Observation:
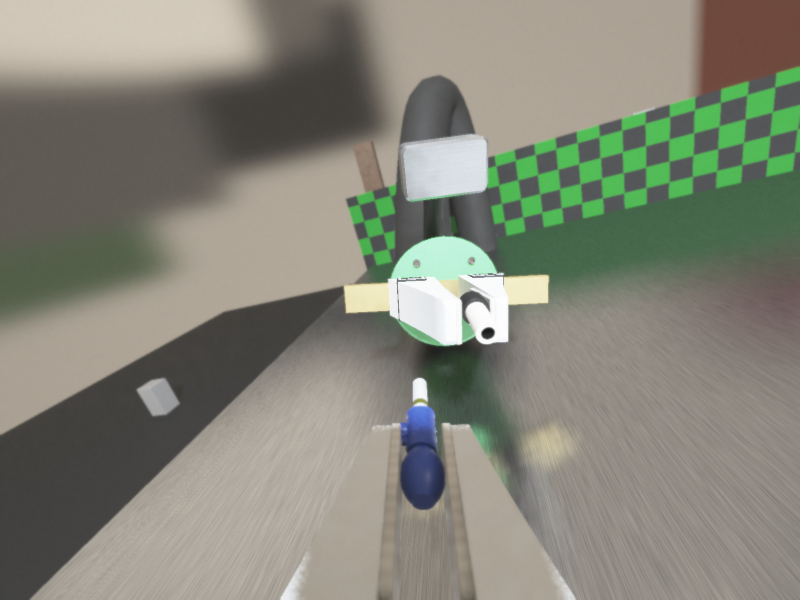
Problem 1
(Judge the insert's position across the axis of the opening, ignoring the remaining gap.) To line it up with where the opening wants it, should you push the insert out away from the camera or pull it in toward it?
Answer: Pull in
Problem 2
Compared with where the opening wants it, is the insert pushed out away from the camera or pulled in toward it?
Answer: Pushed out
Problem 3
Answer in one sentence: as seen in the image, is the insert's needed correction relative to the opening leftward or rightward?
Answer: Its needed correction is rightward.
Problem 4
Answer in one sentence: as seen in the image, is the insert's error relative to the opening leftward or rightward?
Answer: Its error is leftward.
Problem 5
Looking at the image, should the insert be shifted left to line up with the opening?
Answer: No
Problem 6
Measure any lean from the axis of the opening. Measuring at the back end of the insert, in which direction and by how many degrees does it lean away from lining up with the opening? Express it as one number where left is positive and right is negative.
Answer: +3°
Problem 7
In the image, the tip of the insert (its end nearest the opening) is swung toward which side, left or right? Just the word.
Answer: right
